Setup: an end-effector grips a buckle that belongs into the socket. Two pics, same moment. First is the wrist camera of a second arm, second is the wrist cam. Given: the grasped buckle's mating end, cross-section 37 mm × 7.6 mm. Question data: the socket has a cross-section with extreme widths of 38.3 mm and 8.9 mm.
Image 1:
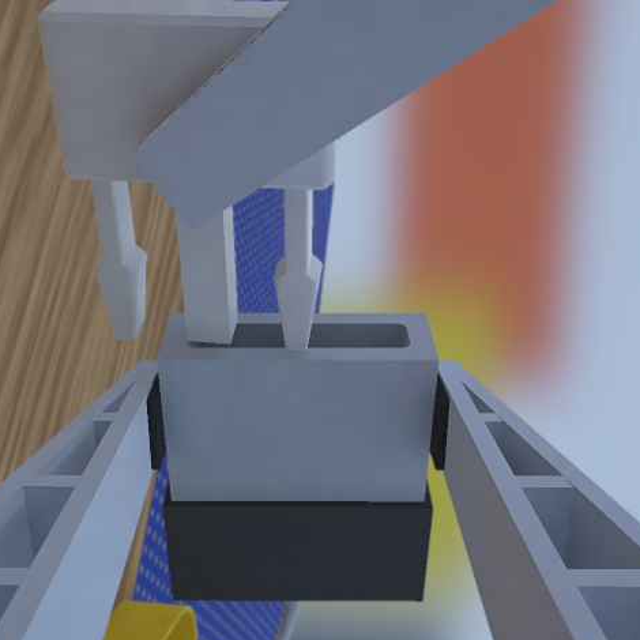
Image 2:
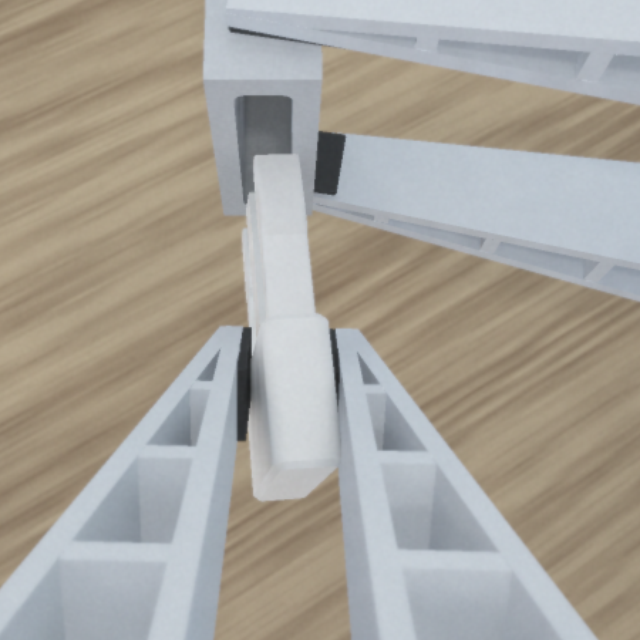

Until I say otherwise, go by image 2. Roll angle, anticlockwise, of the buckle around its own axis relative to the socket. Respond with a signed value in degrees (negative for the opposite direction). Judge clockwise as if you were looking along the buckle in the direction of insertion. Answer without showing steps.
-6

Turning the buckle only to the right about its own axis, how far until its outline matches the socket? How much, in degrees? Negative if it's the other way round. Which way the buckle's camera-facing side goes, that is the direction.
-6

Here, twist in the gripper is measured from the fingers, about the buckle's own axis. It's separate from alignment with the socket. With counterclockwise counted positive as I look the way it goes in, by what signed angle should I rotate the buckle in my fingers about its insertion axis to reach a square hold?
6°

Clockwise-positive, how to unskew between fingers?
-6°

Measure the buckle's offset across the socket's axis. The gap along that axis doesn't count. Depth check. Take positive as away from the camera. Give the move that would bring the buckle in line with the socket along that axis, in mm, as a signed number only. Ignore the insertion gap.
-15

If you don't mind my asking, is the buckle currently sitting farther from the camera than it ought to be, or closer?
farther
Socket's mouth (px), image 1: (297, 335)
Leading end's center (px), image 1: (213, 332)
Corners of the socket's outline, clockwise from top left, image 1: (190, 323), (405, 323), (411, 347), (184, 347)
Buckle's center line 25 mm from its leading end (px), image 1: (203, 197)
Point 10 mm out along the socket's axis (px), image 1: (297, 282)
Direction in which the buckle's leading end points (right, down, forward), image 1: [0.01, 0.79, 0.61]
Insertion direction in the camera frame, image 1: [0.01, 0.84, 0.53]
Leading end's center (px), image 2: (267, 198)
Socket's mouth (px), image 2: (265, 157)
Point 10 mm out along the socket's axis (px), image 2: (265, 212)
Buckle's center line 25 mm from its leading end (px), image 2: (279, 328)
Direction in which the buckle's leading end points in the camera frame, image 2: [-0.08, -0.95, 0.30]
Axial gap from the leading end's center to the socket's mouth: 1 mm
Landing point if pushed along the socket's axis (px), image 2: (267, 195)
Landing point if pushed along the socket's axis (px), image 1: (213, 335)

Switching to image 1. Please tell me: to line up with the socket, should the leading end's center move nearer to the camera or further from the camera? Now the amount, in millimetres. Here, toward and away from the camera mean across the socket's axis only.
1 mm nearer

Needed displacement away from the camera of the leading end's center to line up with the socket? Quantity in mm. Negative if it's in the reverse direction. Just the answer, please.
-1

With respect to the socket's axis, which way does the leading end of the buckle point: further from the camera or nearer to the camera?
Further

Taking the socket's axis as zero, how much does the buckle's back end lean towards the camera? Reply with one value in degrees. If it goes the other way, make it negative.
5
